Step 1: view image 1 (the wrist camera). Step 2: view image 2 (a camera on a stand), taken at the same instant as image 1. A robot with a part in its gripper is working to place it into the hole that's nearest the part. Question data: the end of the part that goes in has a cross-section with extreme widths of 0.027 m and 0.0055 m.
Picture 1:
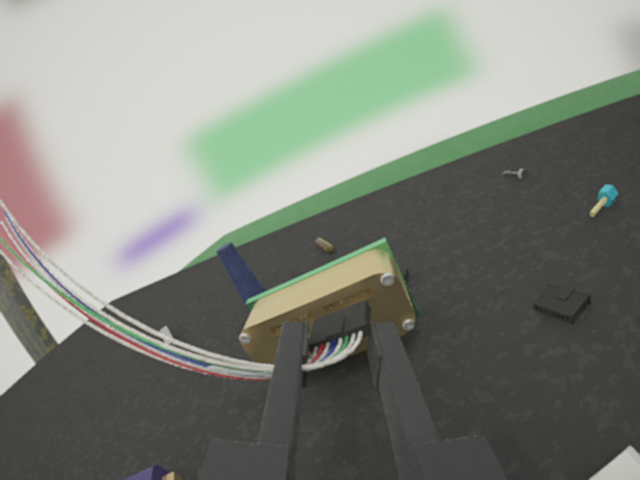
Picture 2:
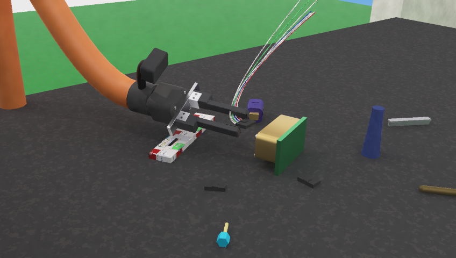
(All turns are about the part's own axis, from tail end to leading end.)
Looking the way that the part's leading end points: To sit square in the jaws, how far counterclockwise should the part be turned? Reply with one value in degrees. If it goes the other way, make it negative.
-31.6
